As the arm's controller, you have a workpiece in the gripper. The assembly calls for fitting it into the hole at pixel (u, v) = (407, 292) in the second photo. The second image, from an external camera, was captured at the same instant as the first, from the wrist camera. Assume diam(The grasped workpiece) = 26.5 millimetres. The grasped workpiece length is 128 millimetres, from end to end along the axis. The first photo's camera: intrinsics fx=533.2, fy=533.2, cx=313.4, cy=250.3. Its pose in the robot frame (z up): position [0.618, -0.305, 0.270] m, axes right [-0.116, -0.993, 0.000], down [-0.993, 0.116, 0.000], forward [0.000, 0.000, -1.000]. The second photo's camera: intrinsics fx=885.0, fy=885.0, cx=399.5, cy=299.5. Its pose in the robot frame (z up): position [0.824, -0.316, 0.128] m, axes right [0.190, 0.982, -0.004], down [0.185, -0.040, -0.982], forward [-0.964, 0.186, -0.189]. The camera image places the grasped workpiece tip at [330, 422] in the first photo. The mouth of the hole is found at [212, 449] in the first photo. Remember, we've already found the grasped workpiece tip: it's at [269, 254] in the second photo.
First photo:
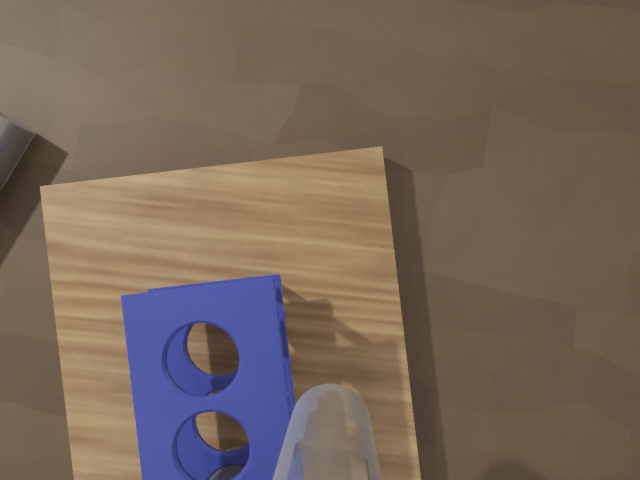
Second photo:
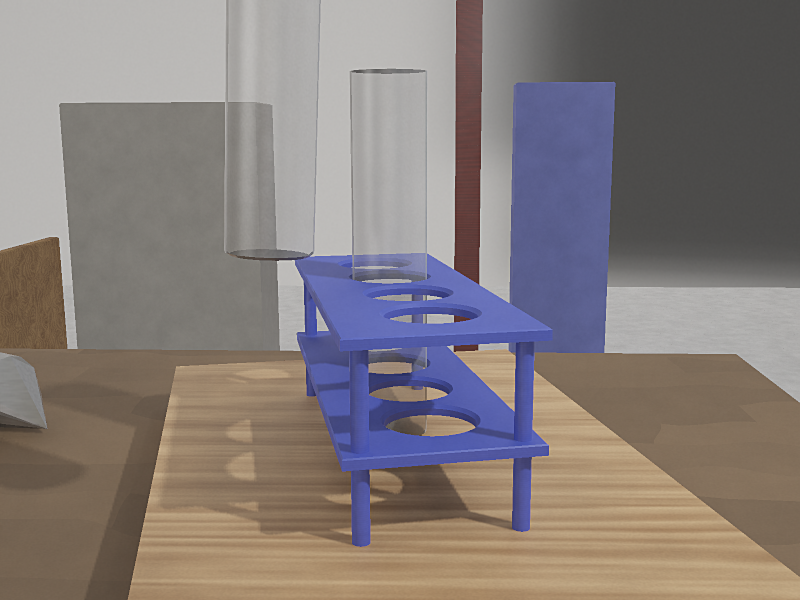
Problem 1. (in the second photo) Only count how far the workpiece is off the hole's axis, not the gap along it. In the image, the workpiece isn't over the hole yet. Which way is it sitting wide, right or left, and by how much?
Left, 42.4 mm
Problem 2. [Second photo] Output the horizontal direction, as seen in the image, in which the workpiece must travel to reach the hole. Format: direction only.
right
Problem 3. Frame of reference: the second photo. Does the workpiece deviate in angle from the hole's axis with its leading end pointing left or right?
left
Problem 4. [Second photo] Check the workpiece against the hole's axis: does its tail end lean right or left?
right
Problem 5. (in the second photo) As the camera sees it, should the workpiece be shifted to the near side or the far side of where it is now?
the far side
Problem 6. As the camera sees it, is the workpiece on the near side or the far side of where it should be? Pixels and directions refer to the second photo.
the near side
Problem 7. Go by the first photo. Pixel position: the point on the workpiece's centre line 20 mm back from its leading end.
[329, 443]
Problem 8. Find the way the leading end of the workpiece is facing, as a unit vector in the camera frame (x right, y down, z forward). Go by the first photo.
[0.05, 0.00, 1.00]
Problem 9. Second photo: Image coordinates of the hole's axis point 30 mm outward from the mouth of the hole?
[407, 198]
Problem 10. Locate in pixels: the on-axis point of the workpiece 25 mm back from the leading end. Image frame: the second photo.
[270, 169]
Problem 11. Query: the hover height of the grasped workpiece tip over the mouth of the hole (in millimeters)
14.8
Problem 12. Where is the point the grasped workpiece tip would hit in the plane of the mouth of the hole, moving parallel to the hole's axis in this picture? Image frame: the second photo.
[271, 303]
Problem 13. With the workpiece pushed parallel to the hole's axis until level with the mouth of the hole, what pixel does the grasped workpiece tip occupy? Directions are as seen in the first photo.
[329, 409]
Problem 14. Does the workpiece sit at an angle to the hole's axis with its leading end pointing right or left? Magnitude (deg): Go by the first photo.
3 degrees right
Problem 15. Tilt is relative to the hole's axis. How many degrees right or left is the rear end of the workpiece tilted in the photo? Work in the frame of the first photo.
3° left.
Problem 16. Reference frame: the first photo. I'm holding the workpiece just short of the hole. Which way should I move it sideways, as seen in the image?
Left.
